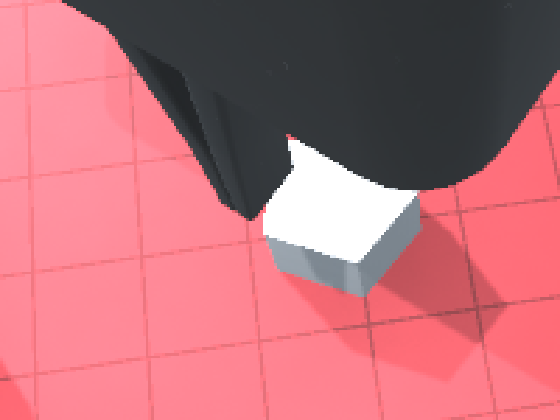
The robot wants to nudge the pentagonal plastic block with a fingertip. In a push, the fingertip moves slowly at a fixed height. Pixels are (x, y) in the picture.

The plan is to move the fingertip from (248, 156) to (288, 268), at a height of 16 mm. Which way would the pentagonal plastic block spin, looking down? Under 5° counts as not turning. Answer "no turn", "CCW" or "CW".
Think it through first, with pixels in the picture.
In the picture, it goes mostly down.
The center of mass is at (339, 210).
The push's line passes left of the center of mass.
Pushing down, left of the center of mass, turns it counterclockwise.
Answer: CCW
